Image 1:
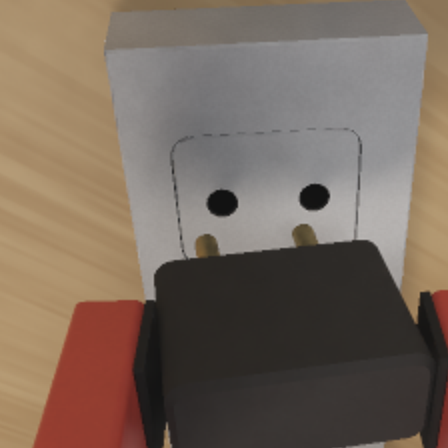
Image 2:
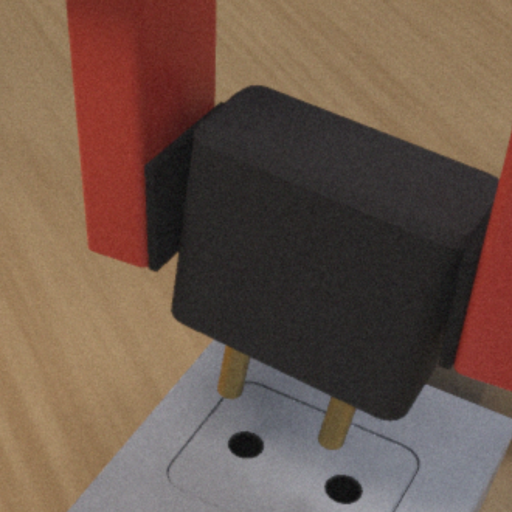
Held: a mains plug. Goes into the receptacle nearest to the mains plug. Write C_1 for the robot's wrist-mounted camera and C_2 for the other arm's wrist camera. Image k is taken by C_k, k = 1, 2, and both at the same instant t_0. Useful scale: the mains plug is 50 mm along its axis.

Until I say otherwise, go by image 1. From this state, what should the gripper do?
Tilt the mains plug's back end 4 degrees to the left, pivoting on its tip. Move the mains plug 3.9 mm to the right and 0.7 mm toward the viewer. Then push it straight in.
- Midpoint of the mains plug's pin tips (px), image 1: [254, 237]
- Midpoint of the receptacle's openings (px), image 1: [268, 200]
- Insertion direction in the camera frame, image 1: [-0.10, -0.65, 0.75]
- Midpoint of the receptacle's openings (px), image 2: [293, 466]
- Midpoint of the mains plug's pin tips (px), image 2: [278, 416]
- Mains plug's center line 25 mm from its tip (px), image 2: [310, 303]
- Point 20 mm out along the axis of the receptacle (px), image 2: [308, 386]
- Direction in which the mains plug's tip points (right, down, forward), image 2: [-0.08, 0.64, 0.76]
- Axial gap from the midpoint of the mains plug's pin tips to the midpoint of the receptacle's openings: 11.7 mm
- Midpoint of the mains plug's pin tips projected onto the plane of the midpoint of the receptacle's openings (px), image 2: [271, 461]
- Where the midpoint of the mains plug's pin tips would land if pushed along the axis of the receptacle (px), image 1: [250, 205]
